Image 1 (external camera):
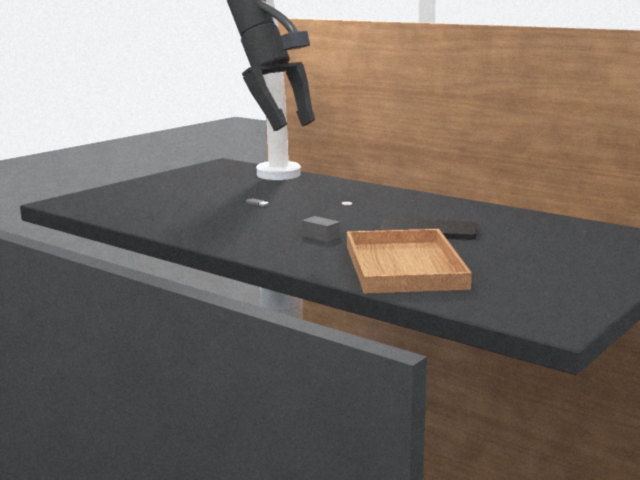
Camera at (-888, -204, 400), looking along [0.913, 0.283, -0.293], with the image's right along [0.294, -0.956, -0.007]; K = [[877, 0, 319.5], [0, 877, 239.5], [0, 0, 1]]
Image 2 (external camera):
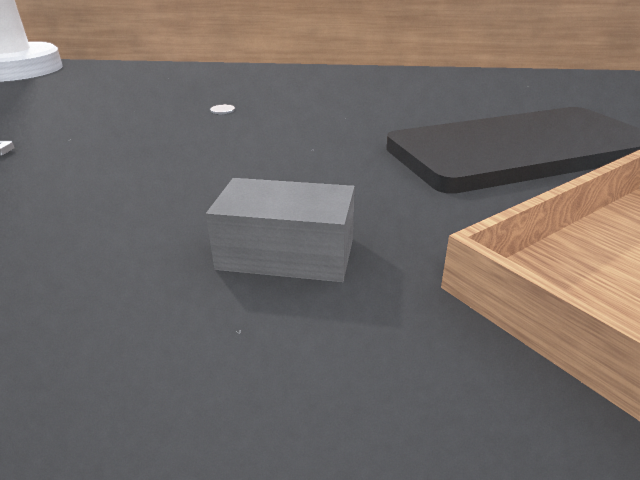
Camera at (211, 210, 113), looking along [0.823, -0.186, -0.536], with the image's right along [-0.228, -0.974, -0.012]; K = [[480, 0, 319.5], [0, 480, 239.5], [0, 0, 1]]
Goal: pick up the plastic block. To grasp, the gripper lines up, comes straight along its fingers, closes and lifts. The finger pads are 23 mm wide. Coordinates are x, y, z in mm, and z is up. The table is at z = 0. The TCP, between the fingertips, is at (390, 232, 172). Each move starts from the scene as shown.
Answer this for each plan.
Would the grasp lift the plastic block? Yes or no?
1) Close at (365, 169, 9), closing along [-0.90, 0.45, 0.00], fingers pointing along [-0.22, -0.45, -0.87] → Yes
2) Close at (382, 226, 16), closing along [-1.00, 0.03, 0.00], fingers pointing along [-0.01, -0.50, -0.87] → No
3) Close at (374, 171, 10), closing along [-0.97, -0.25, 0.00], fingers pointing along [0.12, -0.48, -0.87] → No
